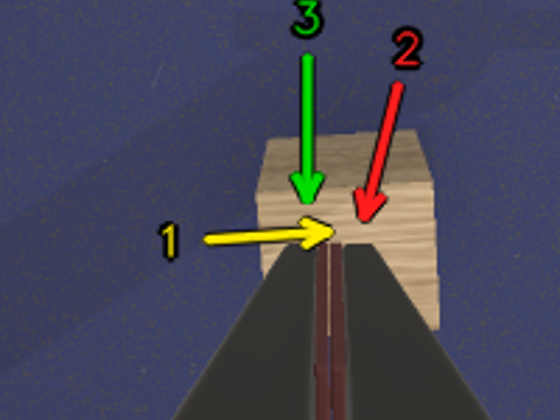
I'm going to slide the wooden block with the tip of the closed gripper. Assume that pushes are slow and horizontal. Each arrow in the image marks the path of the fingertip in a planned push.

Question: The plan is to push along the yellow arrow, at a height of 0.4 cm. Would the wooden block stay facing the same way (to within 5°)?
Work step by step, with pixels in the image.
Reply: The push goes from [208, 239] to [327, 231].
In the image, it goes mostly right.
The center of mass is at [347, 226]. Projected to the push's height, it's at [345, 202].
The push's line passes below the center of mass.
Pushing right, below the center of mass, turns it counterclockwise.
Answer: No
